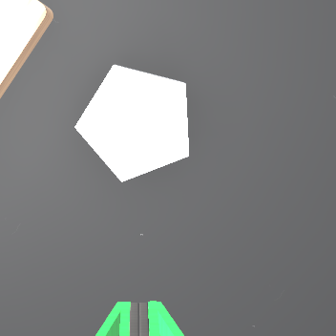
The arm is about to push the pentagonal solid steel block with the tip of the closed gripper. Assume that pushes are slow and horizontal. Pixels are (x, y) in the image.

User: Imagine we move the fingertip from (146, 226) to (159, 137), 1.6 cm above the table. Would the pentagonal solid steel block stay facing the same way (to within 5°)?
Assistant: No.
